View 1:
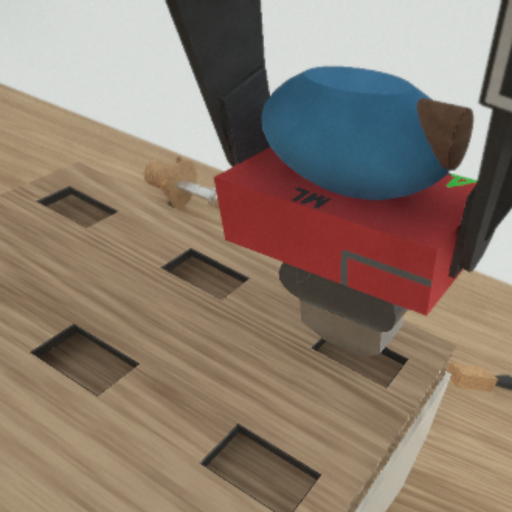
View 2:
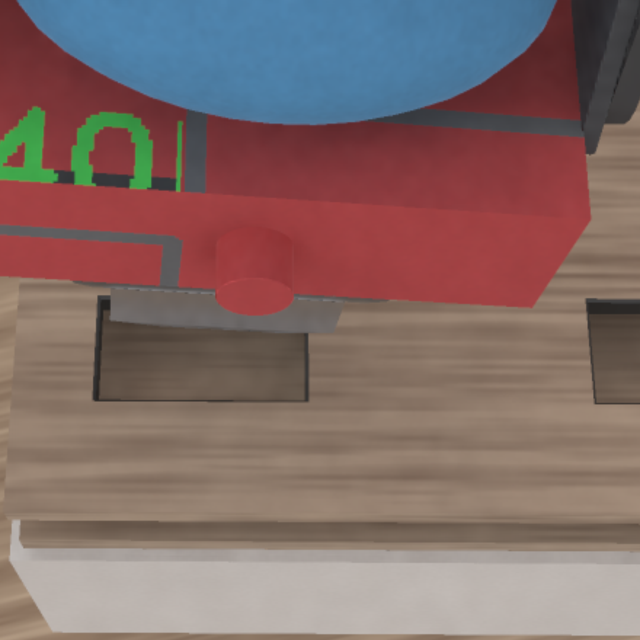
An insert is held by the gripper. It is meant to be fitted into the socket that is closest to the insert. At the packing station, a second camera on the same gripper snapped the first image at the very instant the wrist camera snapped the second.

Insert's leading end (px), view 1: (351, 341)
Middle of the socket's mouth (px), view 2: (201, 348)
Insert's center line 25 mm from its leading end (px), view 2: (239, 183)
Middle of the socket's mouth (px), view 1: (360, 353)
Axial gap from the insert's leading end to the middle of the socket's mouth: 6.4 mm
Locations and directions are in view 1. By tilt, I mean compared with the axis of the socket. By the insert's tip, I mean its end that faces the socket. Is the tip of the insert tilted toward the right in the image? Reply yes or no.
yes
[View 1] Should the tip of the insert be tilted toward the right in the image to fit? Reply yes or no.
no
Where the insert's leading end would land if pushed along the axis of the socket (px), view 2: (220, 326)
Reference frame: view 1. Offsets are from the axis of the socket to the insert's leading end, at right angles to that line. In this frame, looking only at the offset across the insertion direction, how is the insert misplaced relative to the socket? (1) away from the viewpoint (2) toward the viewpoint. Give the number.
2
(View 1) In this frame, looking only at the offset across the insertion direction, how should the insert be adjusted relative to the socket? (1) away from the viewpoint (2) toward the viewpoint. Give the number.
1
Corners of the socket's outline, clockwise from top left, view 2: (100, 297), (305, 299), (305, 399), (95, 398)
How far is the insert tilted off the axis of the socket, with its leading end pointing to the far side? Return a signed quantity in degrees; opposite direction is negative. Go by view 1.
-3
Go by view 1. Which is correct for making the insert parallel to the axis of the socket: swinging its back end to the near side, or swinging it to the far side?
Near side
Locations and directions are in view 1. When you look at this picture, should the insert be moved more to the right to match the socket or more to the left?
right
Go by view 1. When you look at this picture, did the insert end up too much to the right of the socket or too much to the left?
left
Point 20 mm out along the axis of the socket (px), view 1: (369, 303)
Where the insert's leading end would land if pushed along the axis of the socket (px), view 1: (349, 356)
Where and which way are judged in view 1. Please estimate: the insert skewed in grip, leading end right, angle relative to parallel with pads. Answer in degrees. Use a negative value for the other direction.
6
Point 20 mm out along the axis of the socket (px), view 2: (194, 264)
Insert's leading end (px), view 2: (218, 301)
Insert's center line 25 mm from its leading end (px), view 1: (353, 267)
